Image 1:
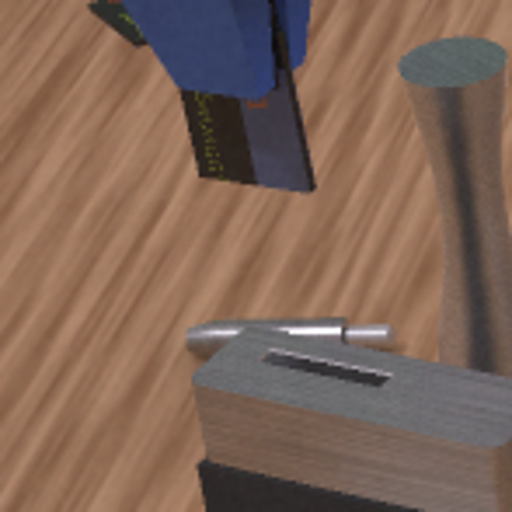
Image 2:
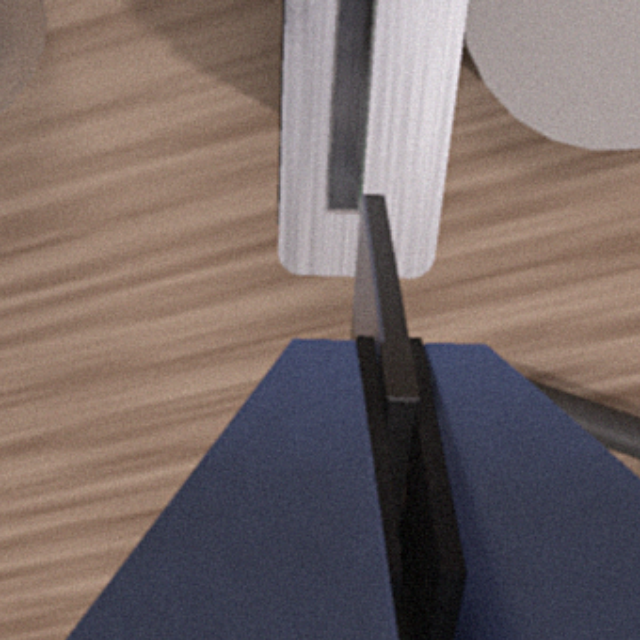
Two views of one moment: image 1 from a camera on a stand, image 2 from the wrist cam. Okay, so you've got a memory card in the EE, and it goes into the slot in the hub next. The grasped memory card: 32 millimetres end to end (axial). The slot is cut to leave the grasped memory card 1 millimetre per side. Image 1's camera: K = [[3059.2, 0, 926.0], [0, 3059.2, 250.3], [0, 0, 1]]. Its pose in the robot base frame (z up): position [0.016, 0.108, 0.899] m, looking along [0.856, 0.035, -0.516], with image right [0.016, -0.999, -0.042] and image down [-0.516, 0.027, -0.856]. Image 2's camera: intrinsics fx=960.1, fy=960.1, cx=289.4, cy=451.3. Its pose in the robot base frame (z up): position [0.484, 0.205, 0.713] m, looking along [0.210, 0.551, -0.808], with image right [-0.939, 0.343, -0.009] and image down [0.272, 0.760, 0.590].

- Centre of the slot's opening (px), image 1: [324, 367]
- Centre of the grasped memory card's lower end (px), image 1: [257, 183]
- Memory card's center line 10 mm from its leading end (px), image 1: [247, 135]
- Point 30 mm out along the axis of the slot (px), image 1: [300, 229]
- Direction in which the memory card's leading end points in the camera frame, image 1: [0.08, 0.86, 0.50]
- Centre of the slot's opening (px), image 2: [349, 112]
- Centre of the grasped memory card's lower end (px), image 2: [362, 309]
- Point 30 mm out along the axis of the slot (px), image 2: [362, 203]
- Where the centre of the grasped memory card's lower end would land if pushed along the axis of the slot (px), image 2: [347, 171]
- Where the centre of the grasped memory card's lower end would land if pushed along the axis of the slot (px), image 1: [289, 360]
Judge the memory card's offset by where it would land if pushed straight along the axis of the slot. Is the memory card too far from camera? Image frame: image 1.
Yes
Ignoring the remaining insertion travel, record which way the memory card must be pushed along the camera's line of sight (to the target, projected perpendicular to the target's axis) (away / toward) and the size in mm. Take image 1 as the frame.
Toward, 4.5 mm
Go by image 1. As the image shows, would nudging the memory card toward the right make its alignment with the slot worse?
No
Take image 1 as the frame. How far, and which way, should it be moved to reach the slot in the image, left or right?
6.1 mm right
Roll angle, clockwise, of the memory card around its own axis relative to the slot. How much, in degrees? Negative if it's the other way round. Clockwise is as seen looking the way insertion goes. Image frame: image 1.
0
